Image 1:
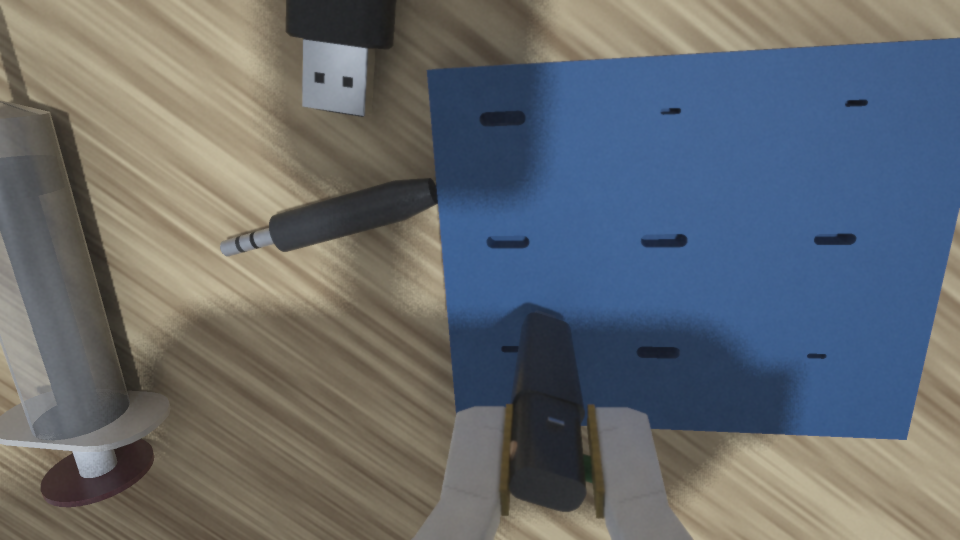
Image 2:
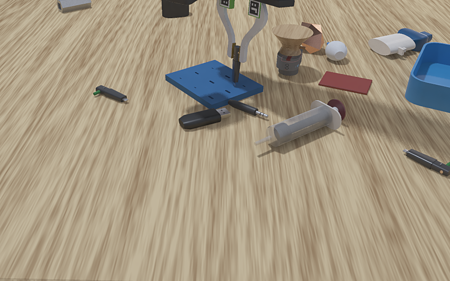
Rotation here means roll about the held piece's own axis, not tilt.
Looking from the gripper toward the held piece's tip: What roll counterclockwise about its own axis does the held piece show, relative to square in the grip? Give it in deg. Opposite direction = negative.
-21
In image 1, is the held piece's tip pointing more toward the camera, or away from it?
Away
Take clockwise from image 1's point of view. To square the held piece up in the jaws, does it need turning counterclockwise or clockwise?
Counterclockwise
